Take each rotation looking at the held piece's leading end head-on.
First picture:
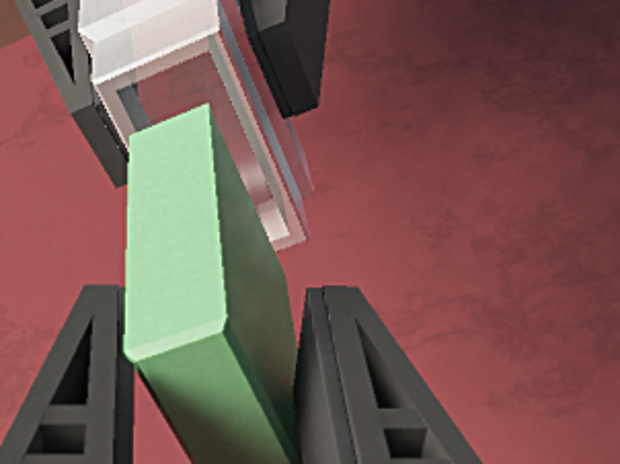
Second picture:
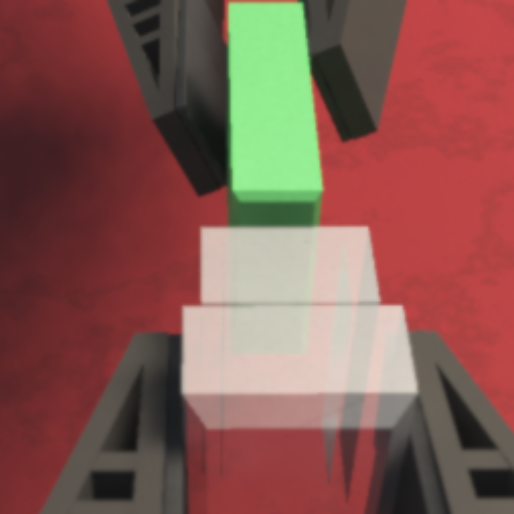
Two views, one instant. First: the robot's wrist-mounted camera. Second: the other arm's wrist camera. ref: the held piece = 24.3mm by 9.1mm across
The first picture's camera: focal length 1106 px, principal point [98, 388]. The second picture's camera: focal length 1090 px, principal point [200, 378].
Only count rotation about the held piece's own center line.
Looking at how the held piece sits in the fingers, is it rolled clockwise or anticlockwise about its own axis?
clockwise
